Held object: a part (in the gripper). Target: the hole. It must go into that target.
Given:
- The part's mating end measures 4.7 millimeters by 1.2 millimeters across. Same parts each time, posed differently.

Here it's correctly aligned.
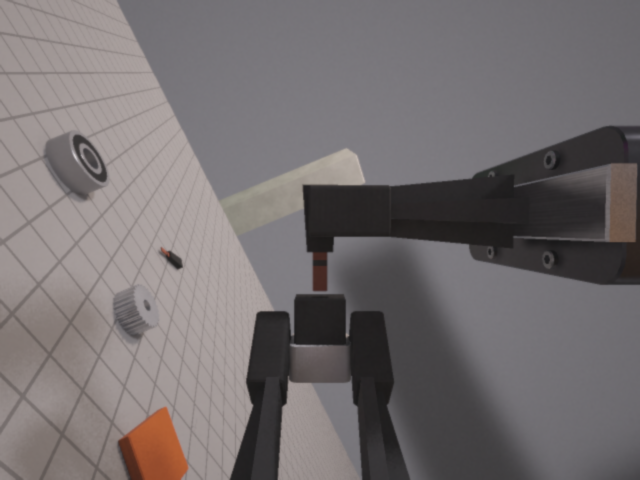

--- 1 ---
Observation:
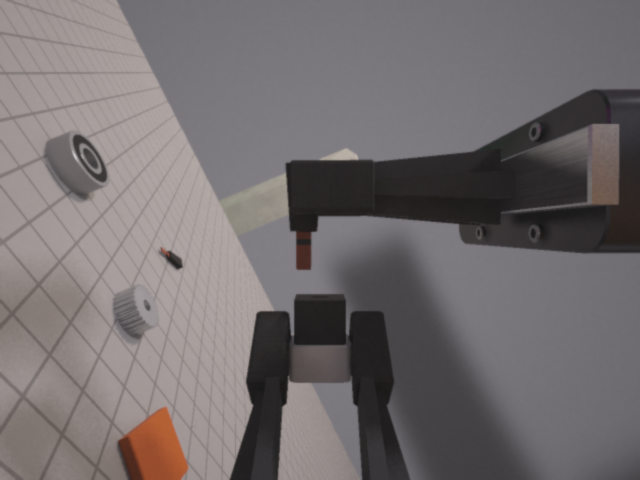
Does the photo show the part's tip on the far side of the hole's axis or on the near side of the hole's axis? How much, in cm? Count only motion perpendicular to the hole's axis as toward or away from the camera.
0.12 cm to the far side
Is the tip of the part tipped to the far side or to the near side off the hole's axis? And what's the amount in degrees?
6.3° to the far side
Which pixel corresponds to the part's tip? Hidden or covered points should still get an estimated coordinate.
[303, 269]
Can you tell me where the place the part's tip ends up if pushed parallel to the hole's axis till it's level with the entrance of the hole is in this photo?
[303, 296]

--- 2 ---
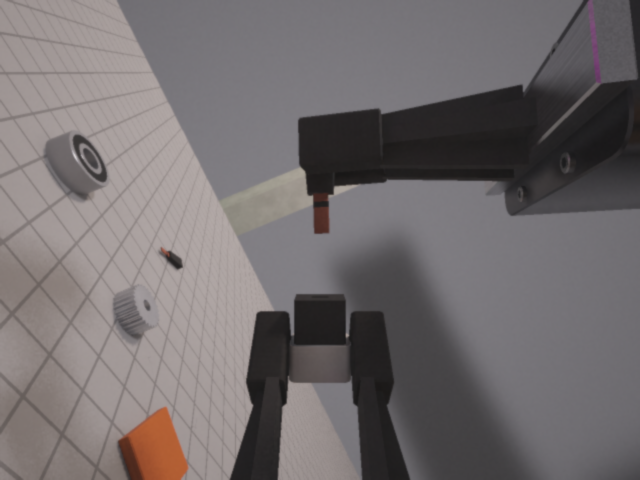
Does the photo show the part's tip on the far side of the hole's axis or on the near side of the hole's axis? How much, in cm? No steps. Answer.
0.33 cm to the near side
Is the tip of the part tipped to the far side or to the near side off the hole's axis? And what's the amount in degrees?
7.5° to the near side
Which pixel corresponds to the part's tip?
[321, 233]
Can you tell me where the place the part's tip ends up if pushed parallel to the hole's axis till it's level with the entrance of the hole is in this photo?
[321, 298]

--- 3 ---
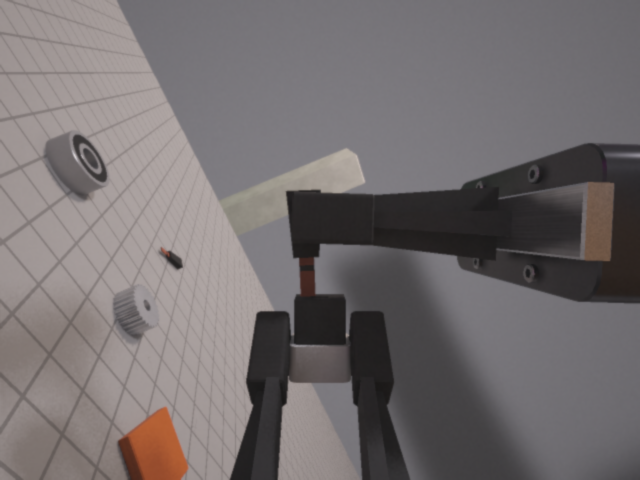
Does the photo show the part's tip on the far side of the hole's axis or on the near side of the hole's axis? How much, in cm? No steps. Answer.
0.05 cm to the far side
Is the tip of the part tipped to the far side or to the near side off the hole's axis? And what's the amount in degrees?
1.1° to the far side
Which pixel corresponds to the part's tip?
[308, 295]
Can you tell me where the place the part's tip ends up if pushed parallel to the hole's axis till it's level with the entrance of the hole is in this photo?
[308, 296]

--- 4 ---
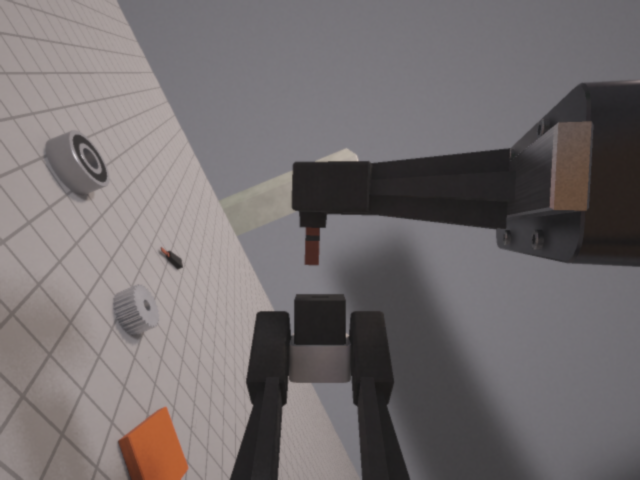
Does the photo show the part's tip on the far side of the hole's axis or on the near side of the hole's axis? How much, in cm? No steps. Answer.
0.57 cm to the far side
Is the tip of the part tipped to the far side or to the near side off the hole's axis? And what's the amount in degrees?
0.2° to the far side
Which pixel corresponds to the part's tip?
[311, 265]
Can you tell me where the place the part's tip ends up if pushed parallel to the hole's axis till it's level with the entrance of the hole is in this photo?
[311, 293]

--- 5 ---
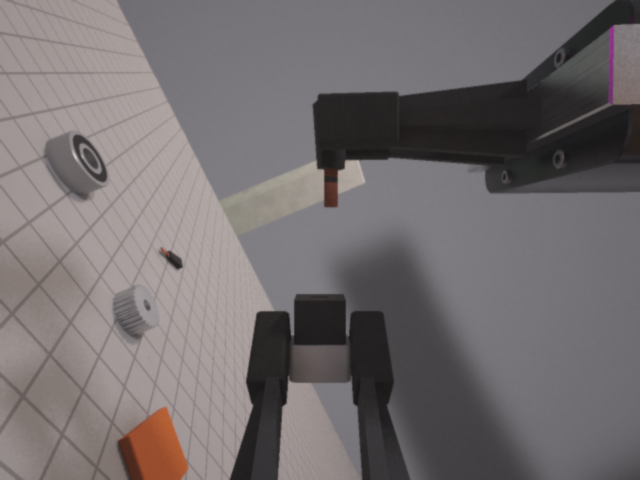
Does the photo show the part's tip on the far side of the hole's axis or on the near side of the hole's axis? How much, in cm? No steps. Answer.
0.39 cm to the far side
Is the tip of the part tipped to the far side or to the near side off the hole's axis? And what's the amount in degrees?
0.3° to the near side
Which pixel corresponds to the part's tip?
[330, 207]
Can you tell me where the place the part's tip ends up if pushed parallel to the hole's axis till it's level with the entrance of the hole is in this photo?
[330, 294]

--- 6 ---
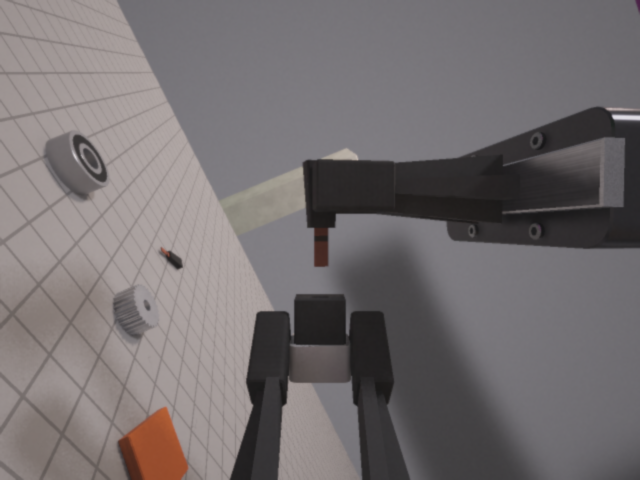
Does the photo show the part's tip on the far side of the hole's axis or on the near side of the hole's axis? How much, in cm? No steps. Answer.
0.14 cm to the far side
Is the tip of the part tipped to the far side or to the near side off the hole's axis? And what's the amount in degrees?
0.0°
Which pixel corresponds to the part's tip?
[321, 266]
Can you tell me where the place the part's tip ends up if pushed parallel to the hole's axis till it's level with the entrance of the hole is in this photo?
[321, 296]

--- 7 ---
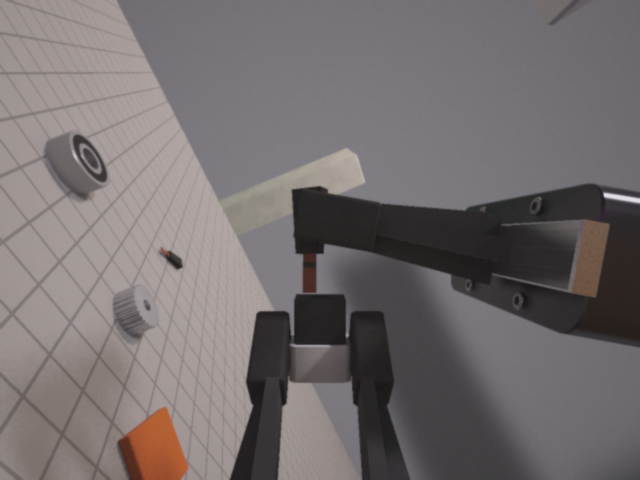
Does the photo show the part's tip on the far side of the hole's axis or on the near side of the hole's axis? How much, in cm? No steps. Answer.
0.01 cm to the far side
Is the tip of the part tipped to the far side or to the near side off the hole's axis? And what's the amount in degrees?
6.6° to the near side
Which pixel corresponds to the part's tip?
[309, 292]
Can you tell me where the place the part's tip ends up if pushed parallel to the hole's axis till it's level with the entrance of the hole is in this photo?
[309, 296]
